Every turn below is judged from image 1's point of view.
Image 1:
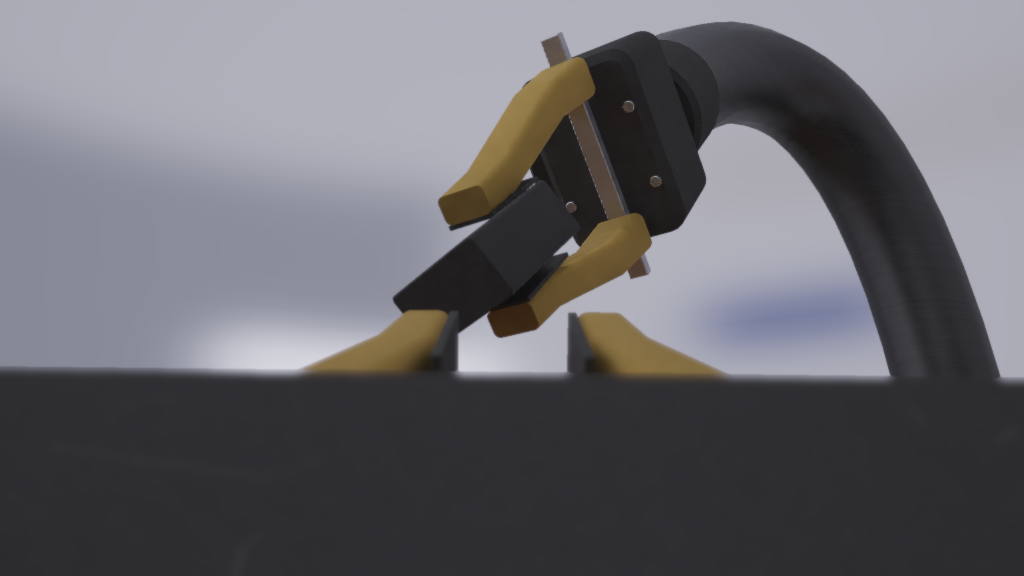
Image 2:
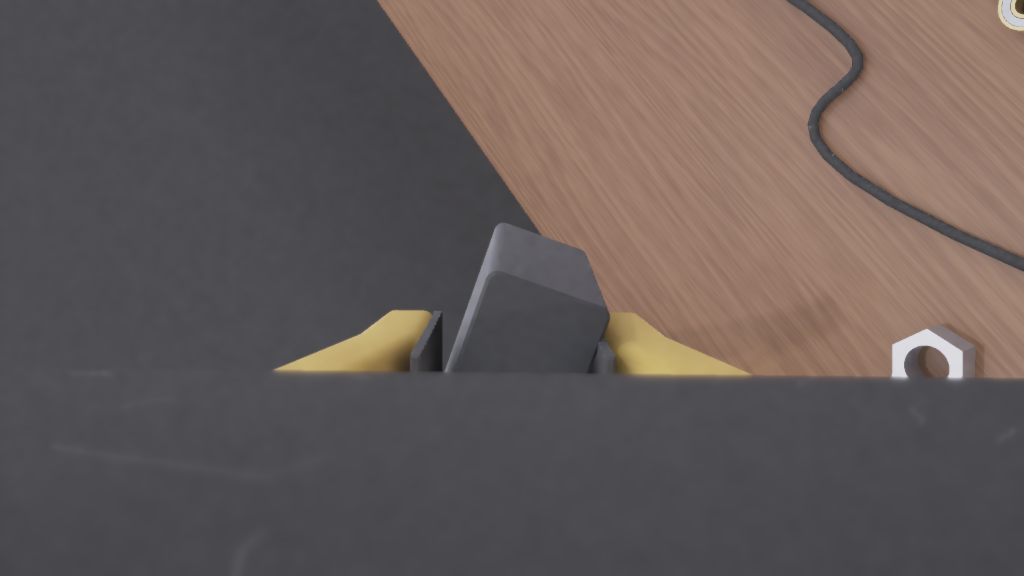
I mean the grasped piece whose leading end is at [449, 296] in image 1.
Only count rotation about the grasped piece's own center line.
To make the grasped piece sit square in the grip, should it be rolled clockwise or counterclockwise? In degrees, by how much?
19 degrees clockwise
